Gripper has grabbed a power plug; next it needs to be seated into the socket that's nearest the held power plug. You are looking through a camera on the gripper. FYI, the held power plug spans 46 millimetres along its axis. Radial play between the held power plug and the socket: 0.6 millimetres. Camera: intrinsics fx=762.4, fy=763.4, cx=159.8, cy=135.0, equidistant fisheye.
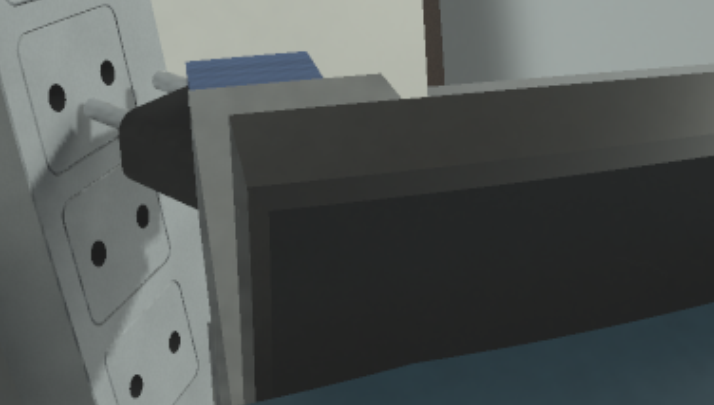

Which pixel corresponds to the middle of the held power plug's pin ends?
(125, 92)
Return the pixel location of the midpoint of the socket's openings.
(83, 84)
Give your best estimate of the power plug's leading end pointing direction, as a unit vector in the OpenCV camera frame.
[-0.69, -0.26, 0.68]
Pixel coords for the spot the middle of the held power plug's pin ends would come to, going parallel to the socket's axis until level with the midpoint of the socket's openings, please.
(105, 94)
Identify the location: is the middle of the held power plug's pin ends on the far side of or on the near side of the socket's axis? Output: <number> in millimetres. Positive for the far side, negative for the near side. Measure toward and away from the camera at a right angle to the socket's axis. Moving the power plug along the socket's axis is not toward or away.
7.5
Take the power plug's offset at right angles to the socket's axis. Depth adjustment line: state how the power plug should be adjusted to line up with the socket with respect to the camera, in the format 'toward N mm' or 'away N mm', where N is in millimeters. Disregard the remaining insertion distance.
toward 7.5 mm
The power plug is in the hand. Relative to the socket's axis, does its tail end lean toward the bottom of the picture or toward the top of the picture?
down
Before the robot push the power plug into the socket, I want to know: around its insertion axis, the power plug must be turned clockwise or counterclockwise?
Clockwise
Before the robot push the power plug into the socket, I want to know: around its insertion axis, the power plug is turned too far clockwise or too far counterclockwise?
Too far counterclockwise
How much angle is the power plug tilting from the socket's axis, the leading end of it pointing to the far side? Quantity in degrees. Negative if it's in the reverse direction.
16
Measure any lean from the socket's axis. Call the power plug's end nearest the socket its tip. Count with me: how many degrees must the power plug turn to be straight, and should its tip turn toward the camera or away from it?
16 degrees, toward the camera.
